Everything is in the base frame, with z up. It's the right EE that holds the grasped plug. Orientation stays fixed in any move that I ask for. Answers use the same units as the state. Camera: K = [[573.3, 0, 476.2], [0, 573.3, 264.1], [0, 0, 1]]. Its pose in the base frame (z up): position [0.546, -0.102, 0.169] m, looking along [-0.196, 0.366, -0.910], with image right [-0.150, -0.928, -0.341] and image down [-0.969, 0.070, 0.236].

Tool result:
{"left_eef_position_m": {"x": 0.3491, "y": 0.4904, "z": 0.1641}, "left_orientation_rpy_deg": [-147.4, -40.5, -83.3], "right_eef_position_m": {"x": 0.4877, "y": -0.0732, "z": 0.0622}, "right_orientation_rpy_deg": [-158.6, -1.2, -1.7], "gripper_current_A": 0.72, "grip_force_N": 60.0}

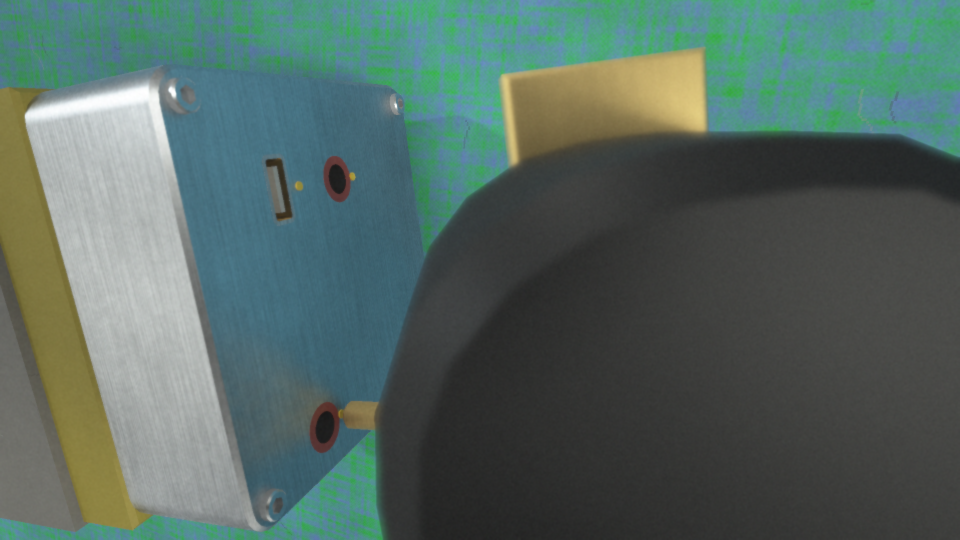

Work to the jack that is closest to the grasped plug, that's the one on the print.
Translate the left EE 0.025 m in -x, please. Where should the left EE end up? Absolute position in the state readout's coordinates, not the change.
{"x": 0.3241, "y": 0.4904, "z": 0.1641}
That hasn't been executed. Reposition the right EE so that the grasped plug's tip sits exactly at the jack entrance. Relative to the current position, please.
{"x": 0.0004, "y": 0.0015, "z": 0.0070}
